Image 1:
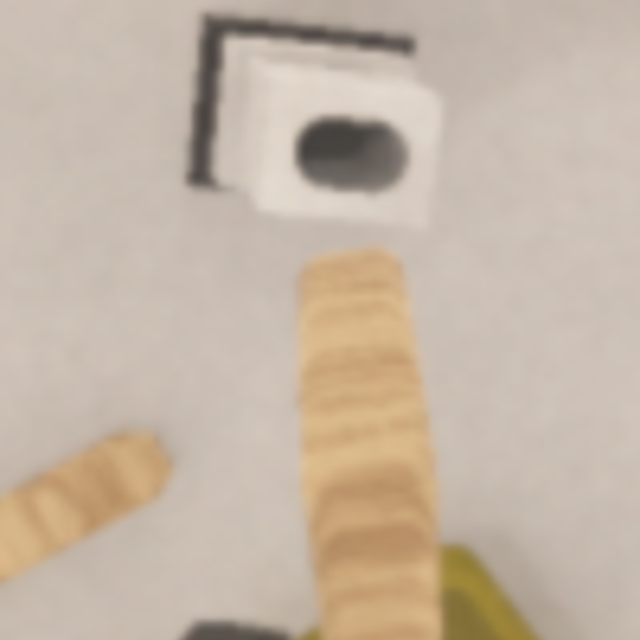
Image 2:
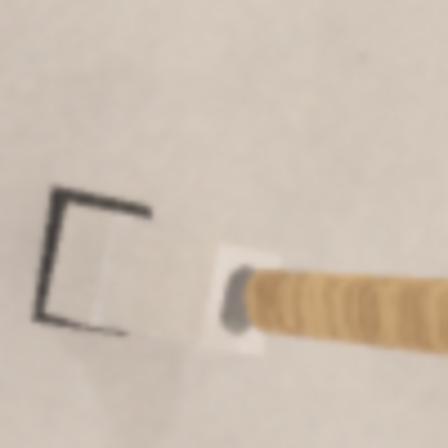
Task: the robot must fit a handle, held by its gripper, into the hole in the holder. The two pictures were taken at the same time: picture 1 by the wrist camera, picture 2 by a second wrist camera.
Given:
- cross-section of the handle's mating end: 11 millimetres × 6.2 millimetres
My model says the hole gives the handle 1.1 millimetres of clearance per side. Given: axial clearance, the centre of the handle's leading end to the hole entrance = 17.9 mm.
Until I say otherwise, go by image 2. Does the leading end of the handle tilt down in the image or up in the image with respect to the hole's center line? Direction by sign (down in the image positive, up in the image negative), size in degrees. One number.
4
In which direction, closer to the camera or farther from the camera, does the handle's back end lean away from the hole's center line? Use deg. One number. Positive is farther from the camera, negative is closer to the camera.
-8
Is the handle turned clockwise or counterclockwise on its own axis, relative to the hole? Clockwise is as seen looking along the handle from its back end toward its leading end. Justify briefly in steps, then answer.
Across its leading end, its midline runs from (253, 281) to (256, 318)
Matched to the hole, that would run from (257, 281) to (251, 318)
So it's rolled about 15° counterclockwise
Answer: counterclockwise
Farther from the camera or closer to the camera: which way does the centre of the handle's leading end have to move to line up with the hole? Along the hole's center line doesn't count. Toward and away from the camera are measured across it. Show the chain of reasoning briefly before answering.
Leading end at (254, 300), hole at (241, 300)
Gap along the axis ≈ 17.9 mm
Pushed straight in, it lands at (197, 286)
Its miss has a component of 45.8 px closer to the camera
Scale that way ≈ 4.48 px/mm
Offset = 45.8 / 4.48 = 10.2 mm
Answer: farther
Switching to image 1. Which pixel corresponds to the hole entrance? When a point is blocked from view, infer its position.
(351, 154)
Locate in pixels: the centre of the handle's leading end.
(350, 268)
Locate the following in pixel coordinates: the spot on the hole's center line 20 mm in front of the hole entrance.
(374, 174)
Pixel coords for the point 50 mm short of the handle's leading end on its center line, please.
(364, 438)
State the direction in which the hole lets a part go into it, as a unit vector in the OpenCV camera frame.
[-0.10, -0.23, 0.97]
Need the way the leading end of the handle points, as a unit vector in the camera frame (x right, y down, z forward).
[-0.01, -0.36, 0.93]
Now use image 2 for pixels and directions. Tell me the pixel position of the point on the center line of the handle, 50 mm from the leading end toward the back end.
(417, 314)
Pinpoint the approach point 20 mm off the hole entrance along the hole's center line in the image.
(306, 315)
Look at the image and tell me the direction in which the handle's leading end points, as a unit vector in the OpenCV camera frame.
[-0.56, 0.00, 0.83]
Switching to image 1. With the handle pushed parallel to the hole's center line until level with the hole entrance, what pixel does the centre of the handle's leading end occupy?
(331, 243)
